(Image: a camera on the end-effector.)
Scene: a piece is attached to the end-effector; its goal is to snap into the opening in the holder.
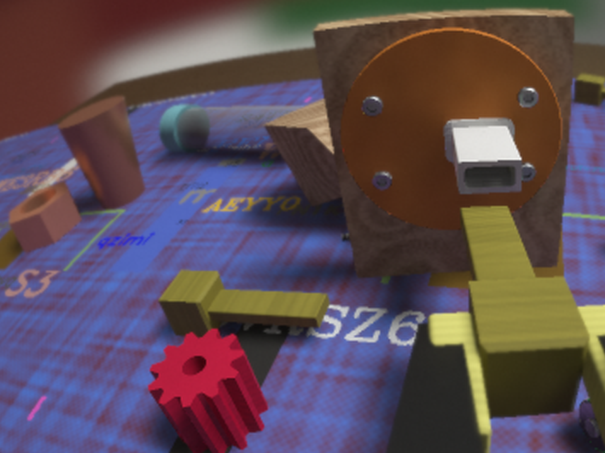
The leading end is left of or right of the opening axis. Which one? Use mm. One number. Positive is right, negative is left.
-3.8
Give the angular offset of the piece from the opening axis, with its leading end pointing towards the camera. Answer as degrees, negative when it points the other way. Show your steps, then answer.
If it were straight, the piece would be seen about 32° from end-on
It's seen about 28° from end-on
Its back end leans 32 - 28 = 4° towards the camera, so its leading end points away from the camera
So: -4
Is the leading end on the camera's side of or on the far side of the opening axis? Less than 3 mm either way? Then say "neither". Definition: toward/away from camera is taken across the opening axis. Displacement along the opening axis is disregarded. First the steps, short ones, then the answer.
Leading end at (484, 215), opening at (490, 177)
Gap along the axis ≈ 10.7 mm
Pushed straight in, it lands at (479, 193)
Its miss has a component of 13.8 px away from the camera
Scale that way ≈ 3.48 px/mm
Offset = 13.8 / 3.48 = 4.0 mm
So: Far side
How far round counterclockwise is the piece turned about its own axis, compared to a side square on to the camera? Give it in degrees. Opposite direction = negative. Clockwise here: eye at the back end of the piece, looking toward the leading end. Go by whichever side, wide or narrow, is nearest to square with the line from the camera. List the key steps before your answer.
Across its leading end, its midline runs from (459, 216) to (508, 214)
Square to the camera, that would run from (460, 222) to (507, 208)
So it's rolled about 16° clockwise
So: -16
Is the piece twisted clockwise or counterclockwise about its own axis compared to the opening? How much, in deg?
1 degree clockwise
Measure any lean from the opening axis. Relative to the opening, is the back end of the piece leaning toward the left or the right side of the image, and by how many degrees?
Toward the right side, 2 degrees
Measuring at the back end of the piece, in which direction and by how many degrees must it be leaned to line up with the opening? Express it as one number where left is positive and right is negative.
+2°
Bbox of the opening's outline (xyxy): [464, 165, 515, 188]
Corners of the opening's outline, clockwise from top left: (464, 167), (515, 165), (515, 186), (465, 188)
